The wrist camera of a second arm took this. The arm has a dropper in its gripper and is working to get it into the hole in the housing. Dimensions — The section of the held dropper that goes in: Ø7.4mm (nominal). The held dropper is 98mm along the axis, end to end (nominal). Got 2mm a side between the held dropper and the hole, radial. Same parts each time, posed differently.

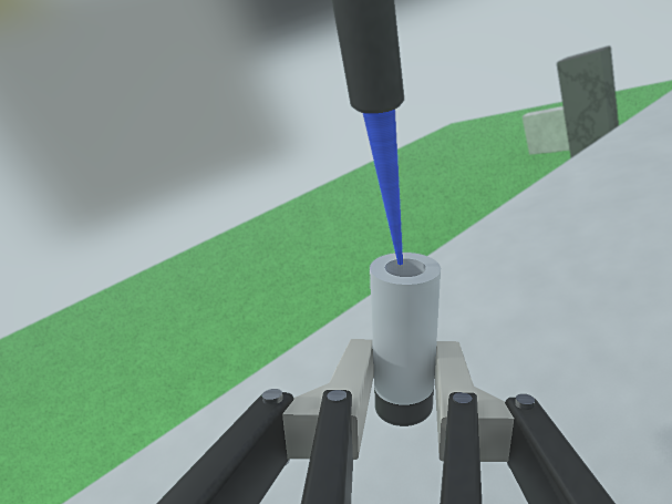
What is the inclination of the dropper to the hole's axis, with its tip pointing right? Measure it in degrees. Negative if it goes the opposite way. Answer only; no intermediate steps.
7

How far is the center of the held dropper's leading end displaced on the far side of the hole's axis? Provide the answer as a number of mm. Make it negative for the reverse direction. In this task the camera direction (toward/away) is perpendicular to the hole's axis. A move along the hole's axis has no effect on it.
1.2

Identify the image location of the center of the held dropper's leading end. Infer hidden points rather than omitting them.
[400, 263]

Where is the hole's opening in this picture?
[405, 267]

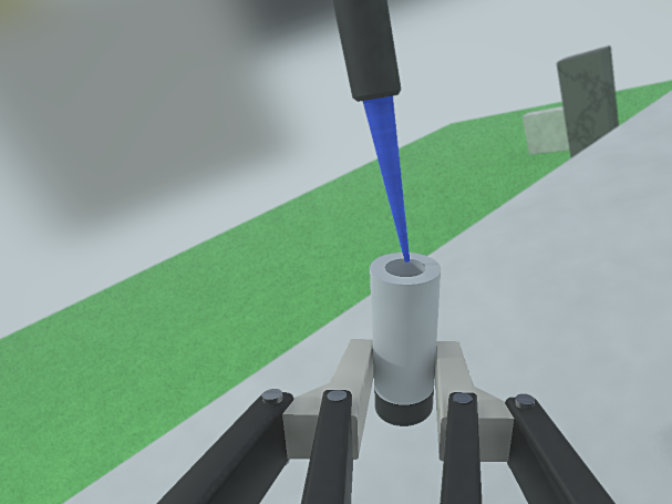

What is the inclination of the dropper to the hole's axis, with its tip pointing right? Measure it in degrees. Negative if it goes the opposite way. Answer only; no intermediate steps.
10

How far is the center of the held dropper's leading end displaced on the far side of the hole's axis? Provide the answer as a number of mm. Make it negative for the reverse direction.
1.5

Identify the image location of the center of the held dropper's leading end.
[407, 261]

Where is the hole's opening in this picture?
[405, 267]

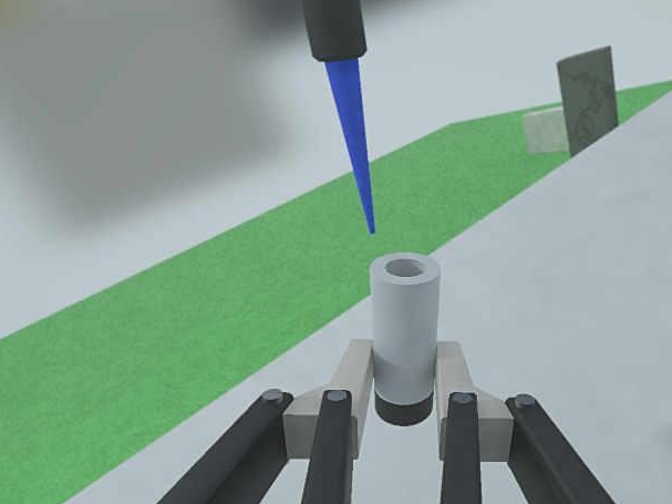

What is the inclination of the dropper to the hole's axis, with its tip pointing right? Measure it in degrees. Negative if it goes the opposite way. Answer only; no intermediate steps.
8

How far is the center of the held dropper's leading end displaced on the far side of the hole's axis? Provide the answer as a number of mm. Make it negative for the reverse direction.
2.9

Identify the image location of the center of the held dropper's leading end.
[372, 232]

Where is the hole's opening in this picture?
[405, 267]

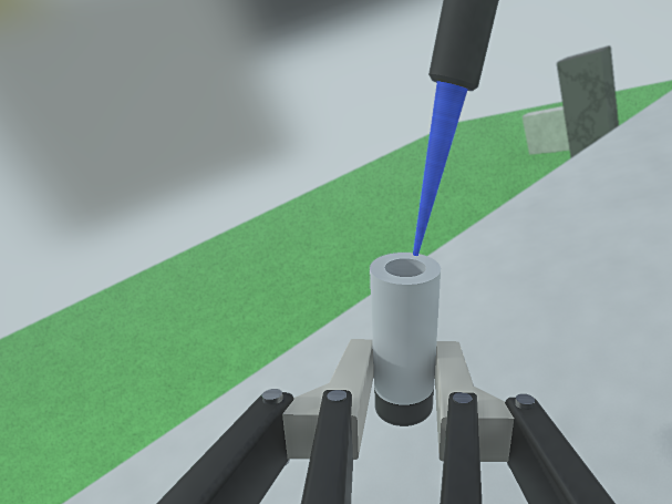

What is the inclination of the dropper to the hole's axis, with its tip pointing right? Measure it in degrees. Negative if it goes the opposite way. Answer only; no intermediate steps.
-11

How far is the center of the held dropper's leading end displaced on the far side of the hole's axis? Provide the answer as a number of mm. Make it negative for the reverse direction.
-2.8

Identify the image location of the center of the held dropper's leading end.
[415, 255]

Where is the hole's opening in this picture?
[405, 267]

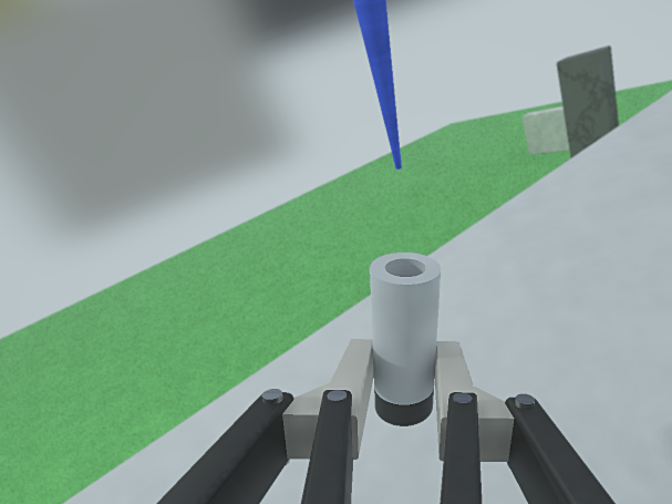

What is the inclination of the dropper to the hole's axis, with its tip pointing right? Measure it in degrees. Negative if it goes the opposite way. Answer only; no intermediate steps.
10

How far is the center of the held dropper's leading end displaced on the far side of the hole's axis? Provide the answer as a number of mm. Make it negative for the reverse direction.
0.0

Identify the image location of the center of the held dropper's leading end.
[398, 168]

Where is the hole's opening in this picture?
[405, 267]
